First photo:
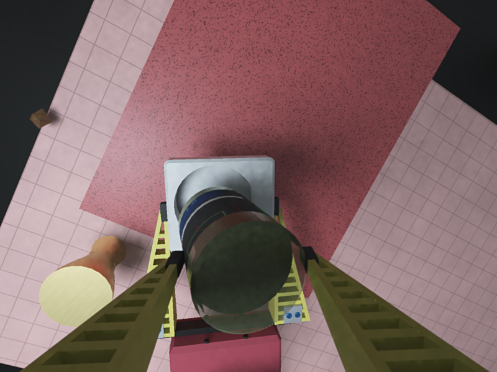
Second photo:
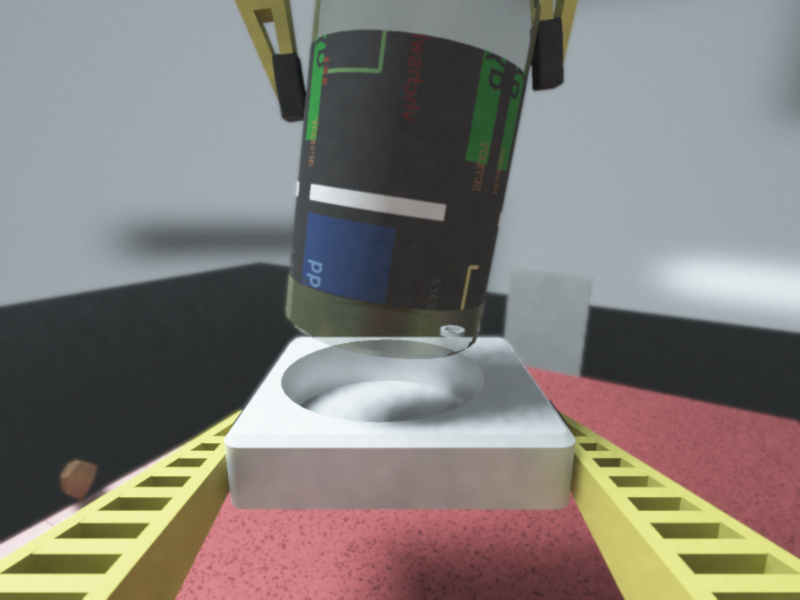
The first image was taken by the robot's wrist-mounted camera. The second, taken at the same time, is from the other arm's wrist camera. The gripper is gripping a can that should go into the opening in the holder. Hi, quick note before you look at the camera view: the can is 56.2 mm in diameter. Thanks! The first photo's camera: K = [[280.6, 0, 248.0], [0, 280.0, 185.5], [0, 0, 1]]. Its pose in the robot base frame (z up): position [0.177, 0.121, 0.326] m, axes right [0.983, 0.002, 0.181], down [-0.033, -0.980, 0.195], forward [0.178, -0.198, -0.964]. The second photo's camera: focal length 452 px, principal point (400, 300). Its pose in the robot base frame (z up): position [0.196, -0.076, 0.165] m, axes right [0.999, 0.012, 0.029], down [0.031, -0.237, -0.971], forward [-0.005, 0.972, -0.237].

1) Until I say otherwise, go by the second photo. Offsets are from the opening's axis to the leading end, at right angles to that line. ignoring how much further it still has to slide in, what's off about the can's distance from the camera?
it's too close
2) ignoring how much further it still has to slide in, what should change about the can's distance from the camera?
make it farther
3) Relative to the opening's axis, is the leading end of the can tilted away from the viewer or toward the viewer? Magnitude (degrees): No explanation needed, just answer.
1 degree toward
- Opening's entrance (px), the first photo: (215, 204)
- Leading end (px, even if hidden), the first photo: (216, 222)
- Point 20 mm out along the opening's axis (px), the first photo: (216, 212)
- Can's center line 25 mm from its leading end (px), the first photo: (223, 234)
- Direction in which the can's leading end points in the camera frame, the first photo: [-0.30, -0.18, 0.94]
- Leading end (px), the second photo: (381, 325)
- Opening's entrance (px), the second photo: (383, 372)
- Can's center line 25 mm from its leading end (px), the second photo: (394, 242)
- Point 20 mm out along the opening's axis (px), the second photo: (382, 313)
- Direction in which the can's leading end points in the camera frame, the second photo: [-0.15, 0.96, 0.23]
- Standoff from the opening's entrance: 18 mm
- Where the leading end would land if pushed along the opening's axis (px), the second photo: (382, 383)
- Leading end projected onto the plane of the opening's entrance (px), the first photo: (215, 215)
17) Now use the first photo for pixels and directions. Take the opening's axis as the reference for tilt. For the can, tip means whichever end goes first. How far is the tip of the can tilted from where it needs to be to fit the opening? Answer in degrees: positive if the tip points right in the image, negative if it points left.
-8°
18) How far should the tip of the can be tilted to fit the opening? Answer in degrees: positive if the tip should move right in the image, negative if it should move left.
+8°
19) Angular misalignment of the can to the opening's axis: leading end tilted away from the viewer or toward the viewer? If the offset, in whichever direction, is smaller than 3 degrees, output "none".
none
